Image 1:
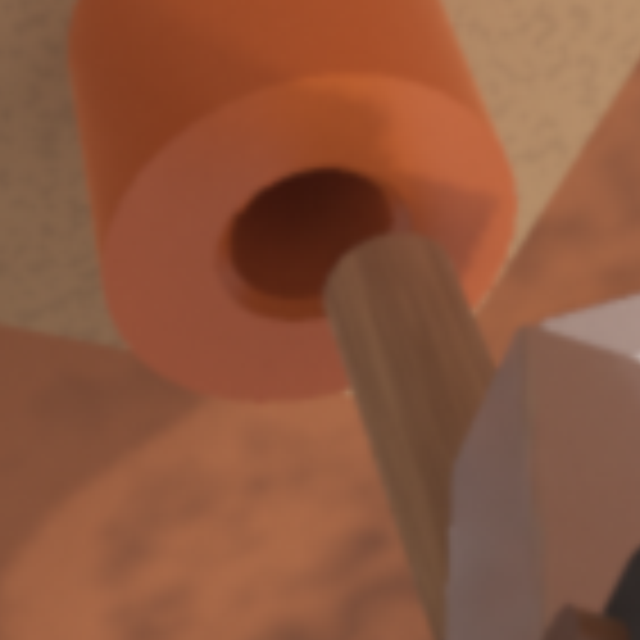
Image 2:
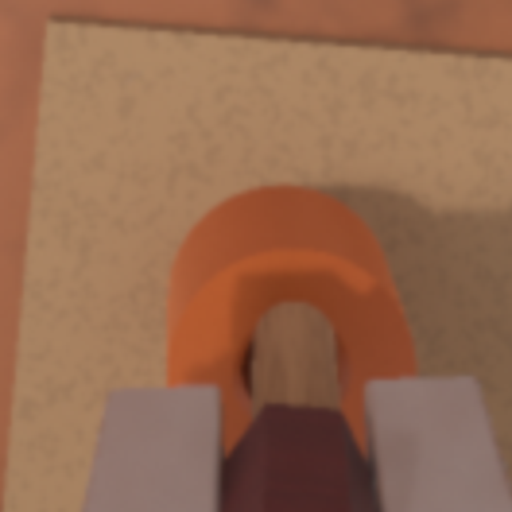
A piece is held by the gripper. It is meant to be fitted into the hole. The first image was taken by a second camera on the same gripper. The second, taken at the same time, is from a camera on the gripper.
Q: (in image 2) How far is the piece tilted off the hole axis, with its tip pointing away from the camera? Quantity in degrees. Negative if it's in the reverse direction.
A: 1
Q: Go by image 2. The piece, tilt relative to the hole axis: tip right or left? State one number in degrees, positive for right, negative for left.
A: 3
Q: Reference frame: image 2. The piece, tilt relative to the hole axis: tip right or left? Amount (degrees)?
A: Right, 3°
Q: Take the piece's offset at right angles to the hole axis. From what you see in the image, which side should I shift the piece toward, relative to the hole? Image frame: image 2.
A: The left
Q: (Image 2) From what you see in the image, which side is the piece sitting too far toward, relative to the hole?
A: The right
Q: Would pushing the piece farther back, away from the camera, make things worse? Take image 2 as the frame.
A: No
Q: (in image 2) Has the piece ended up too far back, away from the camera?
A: No
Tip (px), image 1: (389, 287)
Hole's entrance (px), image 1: (314, 245)
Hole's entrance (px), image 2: (291, 373)
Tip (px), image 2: (294, 341)
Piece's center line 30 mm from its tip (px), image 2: (298, 497)
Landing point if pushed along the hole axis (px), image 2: (292, 331)
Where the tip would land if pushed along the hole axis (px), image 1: (379, 255)
